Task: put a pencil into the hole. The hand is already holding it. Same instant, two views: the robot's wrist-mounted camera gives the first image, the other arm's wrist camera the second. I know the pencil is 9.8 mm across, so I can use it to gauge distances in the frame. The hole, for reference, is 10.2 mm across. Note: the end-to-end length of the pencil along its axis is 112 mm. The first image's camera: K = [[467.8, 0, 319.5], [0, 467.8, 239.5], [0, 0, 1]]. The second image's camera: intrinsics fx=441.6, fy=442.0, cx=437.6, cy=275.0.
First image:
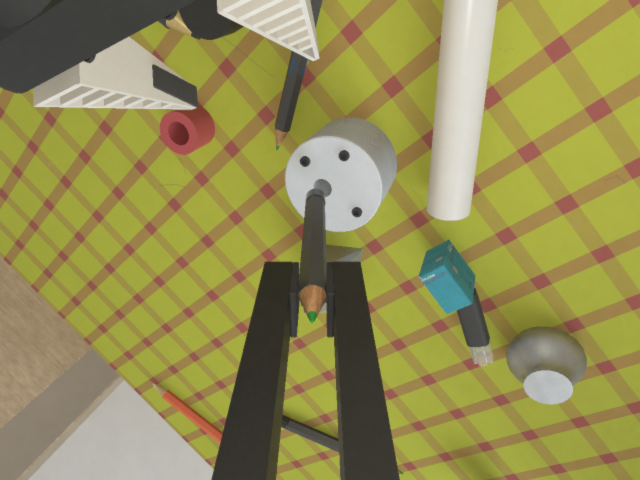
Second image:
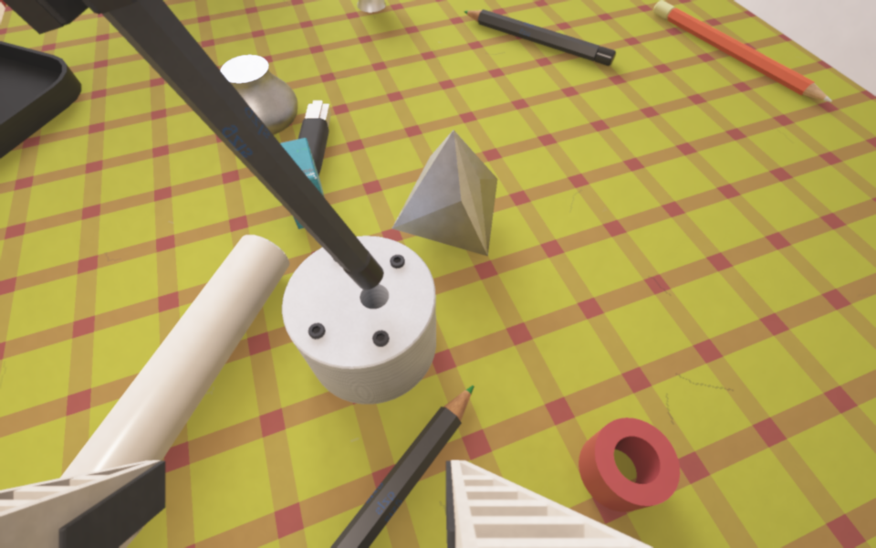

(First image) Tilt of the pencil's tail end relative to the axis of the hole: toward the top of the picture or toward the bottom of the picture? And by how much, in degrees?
6 degrees up
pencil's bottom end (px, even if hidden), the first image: [315, 197]
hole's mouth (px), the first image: [322, 188]
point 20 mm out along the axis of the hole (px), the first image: [308, 203]
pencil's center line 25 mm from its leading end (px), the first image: [315, 214]
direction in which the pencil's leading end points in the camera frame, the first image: [0.00, -0.40, 0.92]
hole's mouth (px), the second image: [374, 296]
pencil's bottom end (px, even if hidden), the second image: [371, 278]
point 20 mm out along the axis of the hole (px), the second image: [366, 263]
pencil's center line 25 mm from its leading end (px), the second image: [330, 231]
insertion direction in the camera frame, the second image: [0.00, 0.54, 0.84]
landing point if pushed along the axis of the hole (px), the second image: [375, 294]
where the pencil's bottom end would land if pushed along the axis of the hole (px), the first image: [322, 189]

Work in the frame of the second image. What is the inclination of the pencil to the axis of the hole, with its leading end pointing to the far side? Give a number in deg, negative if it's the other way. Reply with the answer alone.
-8

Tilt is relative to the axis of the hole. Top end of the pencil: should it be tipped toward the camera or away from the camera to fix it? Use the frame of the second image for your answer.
toward
